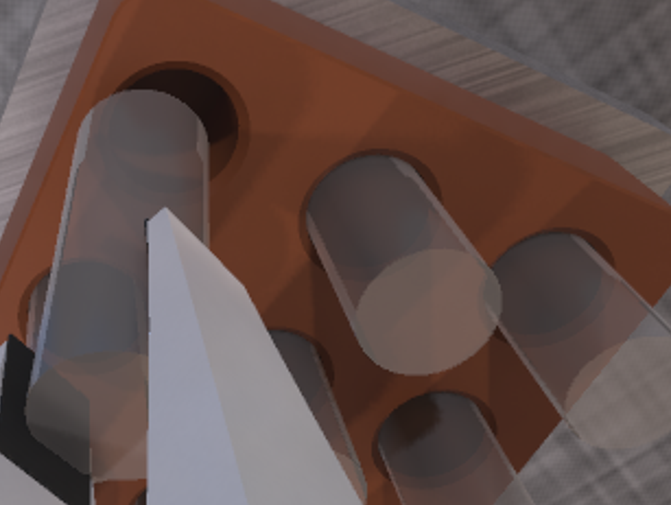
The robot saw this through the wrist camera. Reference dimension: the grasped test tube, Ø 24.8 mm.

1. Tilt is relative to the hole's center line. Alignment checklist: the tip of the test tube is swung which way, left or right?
right

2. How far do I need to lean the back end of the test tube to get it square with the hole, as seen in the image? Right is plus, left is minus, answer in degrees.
7°

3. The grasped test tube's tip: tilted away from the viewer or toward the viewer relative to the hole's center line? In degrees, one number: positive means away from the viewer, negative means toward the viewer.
-9

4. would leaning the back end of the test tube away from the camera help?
no

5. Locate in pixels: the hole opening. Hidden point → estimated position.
[174, 136]

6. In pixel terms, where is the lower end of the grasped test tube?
[142, 146]

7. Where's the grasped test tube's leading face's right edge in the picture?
[201, 139]

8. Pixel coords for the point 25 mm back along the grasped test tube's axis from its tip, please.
[135, 223]

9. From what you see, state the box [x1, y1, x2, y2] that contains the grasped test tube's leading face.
[83, 92, 201, 196]

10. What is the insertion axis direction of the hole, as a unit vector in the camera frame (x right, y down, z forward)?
[-0.04, -0.51, 0.86]

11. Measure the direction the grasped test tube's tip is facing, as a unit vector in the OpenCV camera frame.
[0.06, -0.65, 0.76]

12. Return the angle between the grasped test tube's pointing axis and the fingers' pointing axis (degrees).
11

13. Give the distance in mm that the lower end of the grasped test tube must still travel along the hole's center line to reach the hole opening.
4.4 mm

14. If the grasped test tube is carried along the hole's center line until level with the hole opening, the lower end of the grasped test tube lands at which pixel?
[141, 138]
